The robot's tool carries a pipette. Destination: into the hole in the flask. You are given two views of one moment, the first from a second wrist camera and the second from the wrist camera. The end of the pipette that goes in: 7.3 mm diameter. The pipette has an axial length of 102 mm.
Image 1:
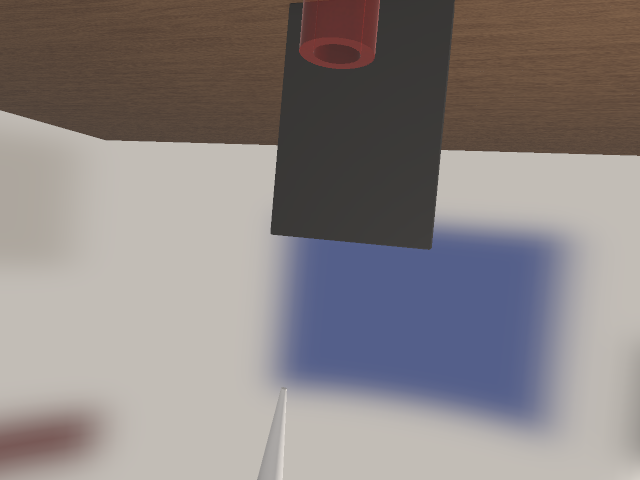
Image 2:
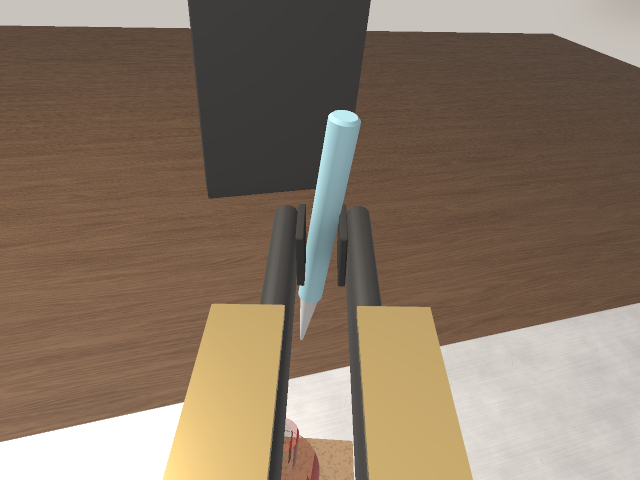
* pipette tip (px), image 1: [283, 388]
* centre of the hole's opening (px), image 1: [336, 54]
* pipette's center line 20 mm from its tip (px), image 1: [272, 466]
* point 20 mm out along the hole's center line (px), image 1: [329, 135]
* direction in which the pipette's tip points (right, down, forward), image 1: [0.15, -0.99, 0.01]
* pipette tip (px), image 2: [301, 338]
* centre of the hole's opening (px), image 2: [282, 434]
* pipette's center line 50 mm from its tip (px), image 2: [318, 253]
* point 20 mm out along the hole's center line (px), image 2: [283, 415]
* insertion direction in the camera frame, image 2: [-0.08, 0.77, 0.63]
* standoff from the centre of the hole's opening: 84.4 mm
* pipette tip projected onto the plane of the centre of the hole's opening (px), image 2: [292, 434]
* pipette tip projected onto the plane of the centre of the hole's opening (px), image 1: [312, 52]

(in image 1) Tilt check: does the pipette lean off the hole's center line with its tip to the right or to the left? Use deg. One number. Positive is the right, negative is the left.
4

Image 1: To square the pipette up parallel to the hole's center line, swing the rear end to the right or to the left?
right
